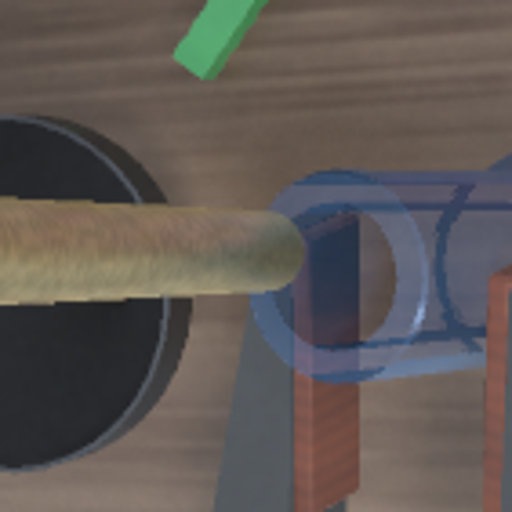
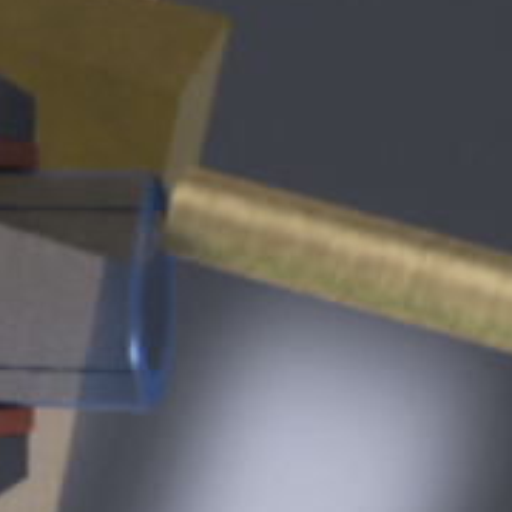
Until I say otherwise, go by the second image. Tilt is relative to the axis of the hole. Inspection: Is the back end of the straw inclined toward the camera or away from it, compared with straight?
The back end is inclined 4° away from the camera.

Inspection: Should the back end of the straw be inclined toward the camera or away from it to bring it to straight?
The back end should be inclined 4° toward the camera.

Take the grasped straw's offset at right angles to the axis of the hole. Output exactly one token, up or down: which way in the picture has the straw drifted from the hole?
up

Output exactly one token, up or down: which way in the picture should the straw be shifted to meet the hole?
down

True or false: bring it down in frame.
True

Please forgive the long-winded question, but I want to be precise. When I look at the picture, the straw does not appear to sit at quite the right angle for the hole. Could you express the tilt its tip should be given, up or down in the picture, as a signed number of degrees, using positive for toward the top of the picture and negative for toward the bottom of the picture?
-15°

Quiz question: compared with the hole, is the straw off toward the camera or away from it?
Away from it
